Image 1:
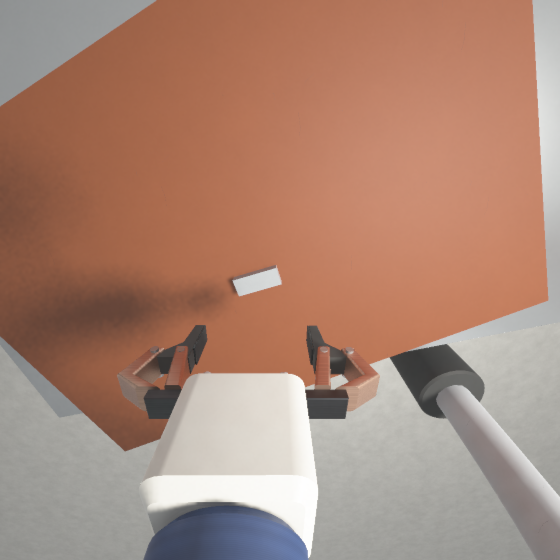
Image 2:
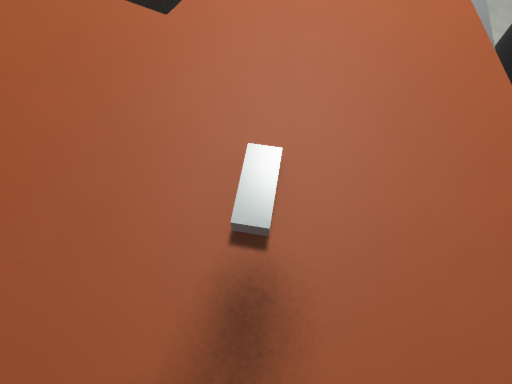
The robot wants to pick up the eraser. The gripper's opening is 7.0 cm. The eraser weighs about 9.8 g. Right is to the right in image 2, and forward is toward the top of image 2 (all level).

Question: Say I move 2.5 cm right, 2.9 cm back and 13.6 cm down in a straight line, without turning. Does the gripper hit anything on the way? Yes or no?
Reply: Yes
